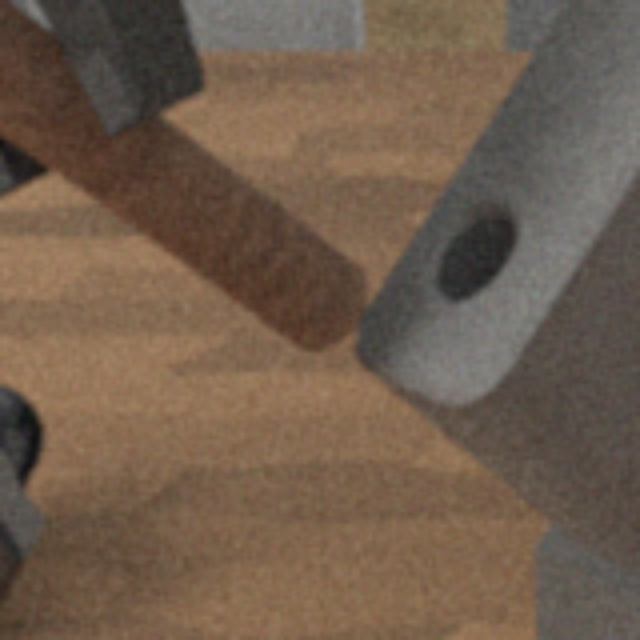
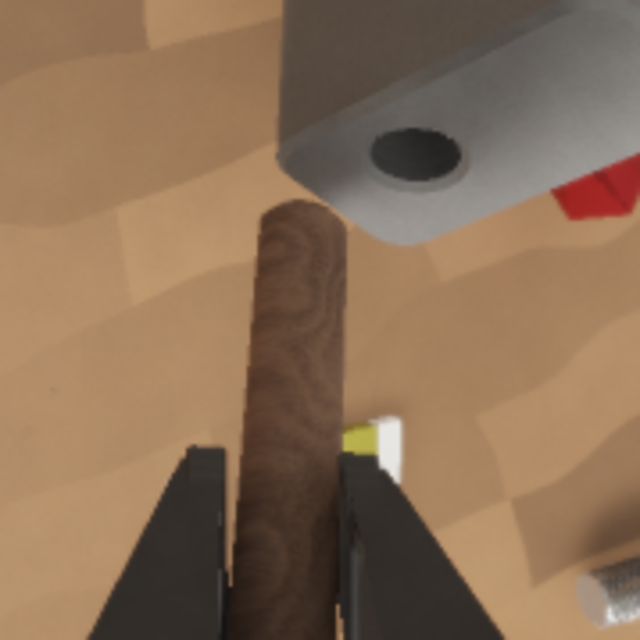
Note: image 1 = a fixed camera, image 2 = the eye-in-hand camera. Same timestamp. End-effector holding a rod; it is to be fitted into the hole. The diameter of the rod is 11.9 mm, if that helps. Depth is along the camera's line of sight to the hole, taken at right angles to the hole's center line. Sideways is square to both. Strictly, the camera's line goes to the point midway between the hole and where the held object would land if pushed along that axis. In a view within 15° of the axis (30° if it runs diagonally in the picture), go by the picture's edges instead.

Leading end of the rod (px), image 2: (303,216)
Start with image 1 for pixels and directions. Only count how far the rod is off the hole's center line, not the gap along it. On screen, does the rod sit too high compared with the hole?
No
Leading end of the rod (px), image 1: (339,314)
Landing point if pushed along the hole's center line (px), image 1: (374,343)
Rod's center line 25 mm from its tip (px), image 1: (191,204)
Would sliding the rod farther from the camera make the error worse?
Yes
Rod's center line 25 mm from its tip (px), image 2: (294,399)
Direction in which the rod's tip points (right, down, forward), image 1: [0.62, 0.39, 0.68]
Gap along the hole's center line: 6.3 mm
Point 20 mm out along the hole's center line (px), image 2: (422,296)
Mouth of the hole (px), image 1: (470,252)
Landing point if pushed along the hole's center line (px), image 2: (304,177)
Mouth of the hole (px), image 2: (415,161)
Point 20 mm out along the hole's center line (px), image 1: (361,155)
